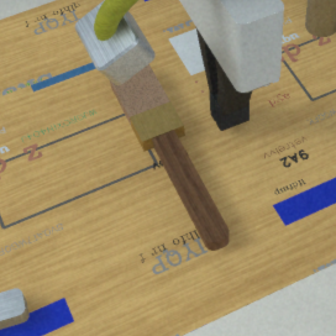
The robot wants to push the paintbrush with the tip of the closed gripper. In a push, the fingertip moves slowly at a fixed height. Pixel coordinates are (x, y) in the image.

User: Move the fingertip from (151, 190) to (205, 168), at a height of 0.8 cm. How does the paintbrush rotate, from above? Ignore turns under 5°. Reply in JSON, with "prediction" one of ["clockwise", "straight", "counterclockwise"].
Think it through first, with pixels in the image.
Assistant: In the image, it goes mostly right.
The center of mass is at (165, 141).
The push's line passes below the center of mass.
Pushing right, below the center of mass, turns it counterclockwise.
Answer: {"prediction": "counterclockwise"}
